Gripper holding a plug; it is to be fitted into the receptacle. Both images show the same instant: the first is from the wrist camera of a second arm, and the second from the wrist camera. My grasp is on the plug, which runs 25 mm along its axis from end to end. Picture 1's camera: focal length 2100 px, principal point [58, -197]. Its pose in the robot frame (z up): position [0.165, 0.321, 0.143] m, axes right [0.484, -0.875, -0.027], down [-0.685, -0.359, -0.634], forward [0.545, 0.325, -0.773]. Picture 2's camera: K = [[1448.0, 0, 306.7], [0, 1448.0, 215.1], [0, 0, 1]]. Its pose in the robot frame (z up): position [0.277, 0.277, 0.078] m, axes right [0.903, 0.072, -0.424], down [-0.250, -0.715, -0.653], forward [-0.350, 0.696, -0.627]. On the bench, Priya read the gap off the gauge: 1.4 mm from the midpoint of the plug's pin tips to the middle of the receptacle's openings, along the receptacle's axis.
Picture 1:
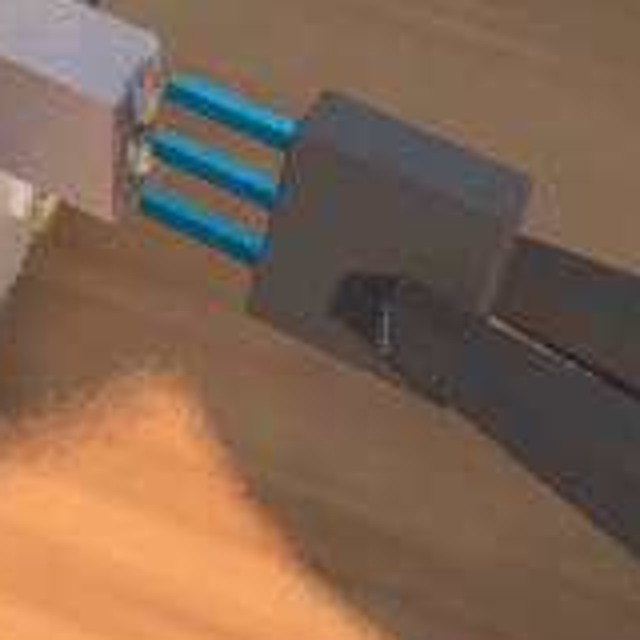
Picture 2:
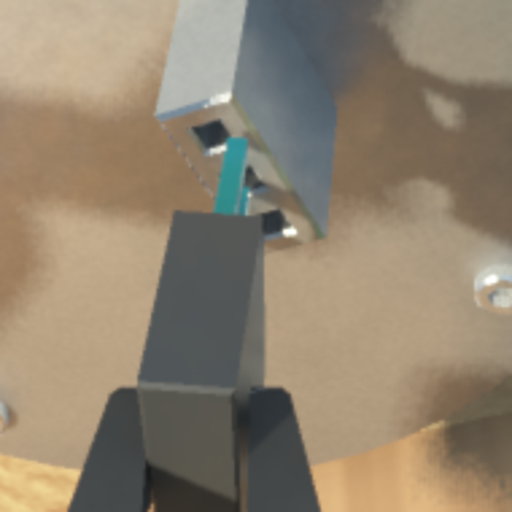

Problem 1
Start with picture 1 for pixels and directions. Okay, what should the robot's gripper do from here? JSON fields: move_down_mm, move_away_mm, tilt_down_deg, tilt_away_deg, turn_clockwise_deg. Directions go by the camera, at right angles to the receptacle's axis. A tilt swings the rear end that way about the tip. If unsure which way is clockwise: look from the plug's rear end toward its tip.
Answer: {"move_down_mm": 0.0, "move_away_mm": 0.2, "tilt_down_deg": 0, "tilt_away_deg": 1, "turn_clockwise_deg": -25}

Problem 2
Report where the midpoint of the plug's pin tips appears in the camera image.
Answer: [156, 142]

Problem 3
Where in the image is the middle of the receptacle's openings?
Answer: [138, 135]

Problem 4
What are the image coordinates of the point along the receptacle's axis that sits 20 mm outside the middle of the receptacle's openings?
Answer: [396, 254]

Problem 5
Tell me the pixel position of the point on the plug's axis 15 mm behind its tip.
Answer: [348, 230]

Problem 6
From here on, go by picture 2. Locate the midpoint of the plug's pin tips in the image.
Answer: [239, 194]

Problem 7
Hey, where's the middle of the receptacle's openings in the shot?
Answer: [243, 182]

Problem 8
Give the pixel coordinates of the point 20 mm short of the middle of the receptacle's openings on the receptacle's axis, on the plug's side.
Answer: [212, 388]

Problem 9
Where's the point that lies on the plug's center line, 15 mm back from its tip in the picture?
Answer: [213, 343]

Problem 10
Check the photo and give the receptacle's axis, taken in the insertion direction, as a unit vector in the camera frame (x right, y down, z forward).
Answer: [0.07, -0.71, 0.70]

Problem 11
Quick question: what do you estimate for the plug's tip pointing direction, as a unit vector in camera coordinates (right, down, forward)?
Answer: [0.09, -0.70, 0.71]

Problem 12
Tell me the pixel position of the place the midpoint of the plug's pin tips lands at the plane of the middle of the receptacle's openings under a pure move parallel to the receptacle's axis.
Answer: [241, 181]

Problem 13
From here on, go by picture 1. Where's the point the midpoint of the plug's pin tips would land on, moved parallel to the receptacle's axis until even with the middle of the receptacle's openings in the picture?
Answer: [138, 134]
